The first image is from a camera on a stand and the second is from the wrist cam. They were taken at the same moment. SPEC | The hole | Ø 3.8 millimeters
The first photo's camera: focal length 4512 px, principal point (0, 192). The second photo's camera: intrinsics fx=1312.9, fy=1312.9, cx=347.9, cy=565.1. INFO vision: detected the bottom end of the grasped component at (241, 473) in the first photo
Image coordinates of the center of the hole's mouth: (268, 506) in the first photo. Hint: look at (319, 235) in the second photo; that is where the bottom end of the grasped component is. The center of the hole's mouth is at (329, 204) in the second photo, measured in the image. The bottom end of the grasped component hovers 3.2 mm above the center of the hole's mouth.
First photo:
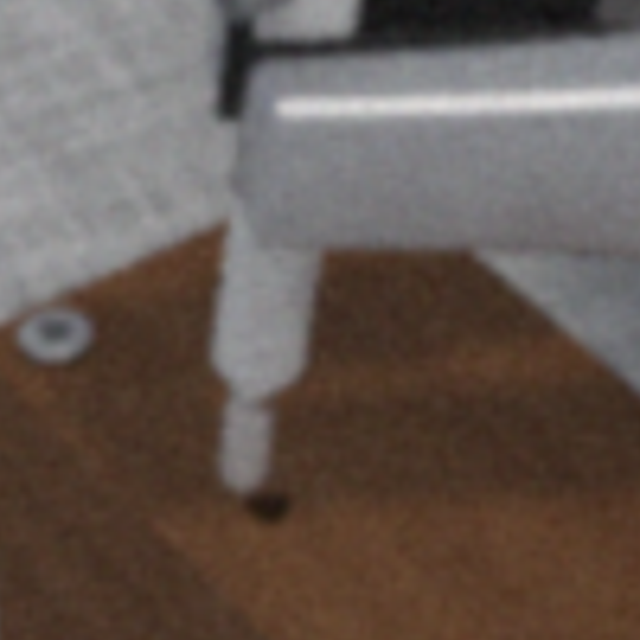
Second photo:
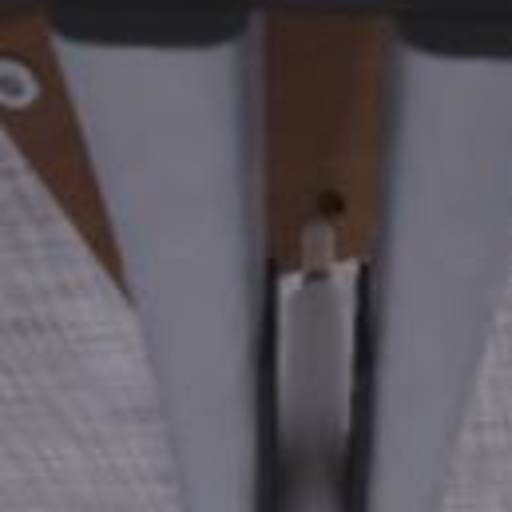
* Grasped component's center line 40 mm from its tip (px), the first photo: (293, 105)
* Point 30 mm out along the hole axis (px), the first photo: (255, 210)
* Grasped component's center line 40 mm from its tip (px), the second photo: (312, 483)
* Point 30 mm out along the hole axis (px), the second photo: (289, 397)
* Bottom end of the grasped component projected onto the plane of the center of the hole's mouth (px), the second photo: (323, 217)
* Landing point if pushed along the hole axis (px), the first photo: (243, 503)
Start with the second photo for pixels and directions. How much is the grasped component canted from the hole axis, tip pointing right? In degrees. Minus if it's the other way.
-6
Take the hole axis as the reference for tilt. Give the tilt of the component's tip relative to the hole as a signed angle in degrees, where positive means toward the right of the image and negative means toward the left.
-6°
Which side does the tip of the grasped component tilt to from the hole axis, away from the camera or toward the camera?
Away
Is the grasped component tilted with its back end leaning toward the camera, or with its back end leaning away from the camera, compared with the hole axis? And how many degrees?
Toward, 7 degrees
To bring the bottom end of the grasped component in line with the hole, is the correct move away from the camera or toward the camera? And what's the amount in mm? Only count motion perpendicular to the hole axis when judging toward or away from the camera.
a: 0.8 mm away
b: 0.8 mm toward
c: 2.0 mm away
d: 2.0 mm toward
d
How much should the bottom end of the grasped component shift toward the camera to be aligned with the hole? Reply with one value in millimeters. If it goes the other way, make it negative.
2.0
